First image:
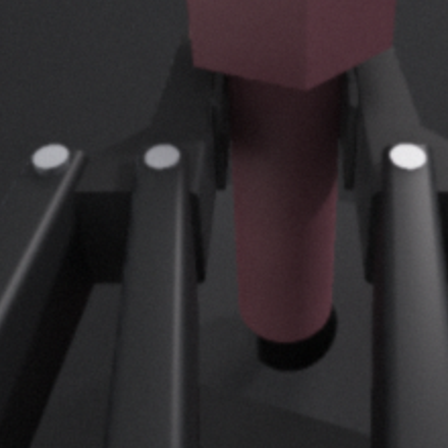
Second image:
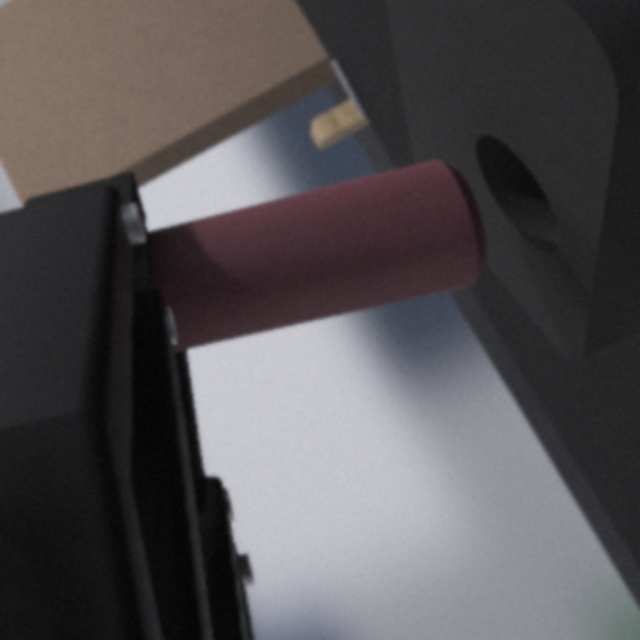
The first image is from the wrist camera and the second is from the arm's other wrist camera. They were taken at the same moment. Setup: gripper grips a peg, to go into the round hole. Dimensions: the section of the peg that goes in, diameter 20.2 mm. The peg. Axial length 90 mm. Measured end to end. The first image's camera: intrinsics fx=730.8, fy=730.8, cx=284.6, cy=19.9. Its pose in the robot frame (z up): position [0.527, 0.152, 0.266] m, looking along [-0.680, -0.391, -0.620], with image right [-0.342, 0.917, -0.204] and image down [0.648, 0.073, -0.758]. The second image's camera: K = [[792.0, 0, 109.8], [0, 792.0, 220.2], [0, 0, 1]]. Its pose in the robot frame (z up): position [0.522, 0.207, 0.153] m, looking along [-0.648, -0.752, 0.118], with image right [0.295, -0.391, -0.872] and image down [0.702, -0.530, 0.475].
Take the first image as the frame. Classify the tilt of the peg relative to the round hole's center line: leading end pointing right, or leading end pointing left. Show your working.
Leading end at (285, 306)
50 mm back along its center line: (285, 128)
If it were straight, that would be at (227, 161)
The difference has a component of 66.4 px right
At about 5.56 px/mm, that's 66.4 / 5.56 = 11.9 mm
Its tail end leans asin(11.9 / 50) = 14° that way, so its leading end points left
Answer: Left

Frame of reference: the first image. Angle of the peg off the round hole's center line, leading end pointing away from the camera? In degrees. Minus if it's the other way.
-4
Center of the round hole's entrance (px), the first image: (292, 325)
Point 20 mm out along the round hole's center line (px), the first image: (273, 278)
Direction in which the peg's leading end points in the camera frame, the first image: [0.00, 0.86, 0.51]
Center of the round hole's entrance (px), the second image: (515, 193)
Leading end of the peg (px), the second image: (465, 219)
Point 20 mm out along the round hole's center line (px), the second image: (396, 255)
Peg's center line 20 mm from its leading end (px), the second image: (336, 249)
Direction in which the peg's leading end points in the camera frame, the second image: [0.96, -0.24, -0.14]
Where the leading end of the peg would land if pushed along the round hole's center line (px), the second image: (515, 193)
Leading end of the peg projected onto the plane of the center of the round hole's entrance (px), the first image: (292, 325)

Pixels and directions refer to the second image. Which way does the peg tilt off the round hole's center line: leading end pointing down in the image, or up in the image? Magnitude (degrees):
Down, 14 degrees

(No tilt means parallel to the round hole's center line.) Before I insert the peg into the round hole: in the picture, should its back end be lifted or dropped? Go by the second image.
Dropped
